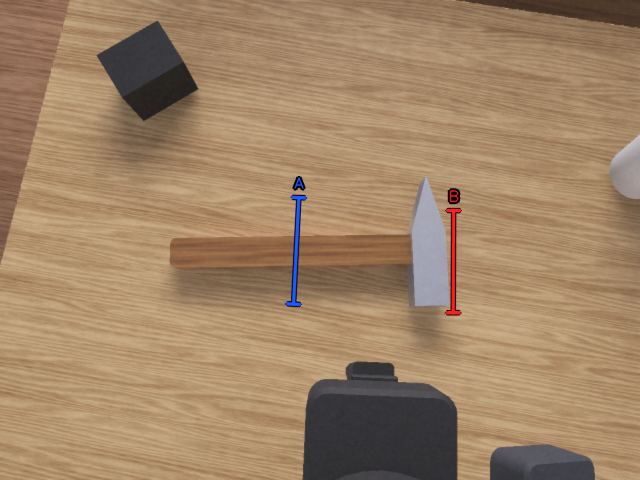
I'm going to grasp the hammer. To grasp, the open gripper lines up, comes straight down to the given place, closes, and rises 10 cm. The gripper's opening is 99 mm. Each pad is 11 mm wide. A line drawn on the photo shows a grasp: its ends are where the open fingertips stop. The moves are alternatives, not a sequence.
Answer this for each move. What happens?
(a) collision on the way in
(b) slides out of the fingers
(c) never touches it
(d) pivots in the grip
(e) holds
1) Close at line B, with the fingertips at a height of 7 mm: c
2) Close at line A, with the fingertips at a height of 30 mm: c
